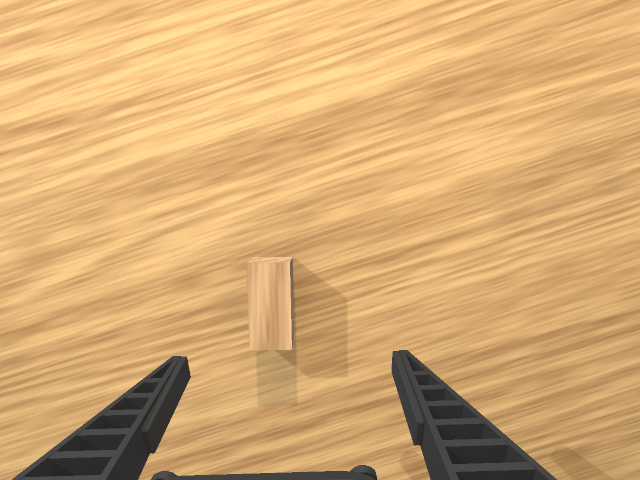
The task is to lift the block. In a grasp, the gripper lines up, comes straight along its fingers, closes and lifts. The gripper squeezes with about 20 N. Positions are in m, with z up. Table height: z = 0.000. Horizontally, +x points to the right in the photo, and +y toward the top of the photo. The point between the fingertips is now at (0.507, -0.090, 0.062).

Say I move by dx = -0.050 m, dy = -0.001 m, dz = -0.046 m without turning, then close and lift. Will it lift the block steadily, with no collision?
No.
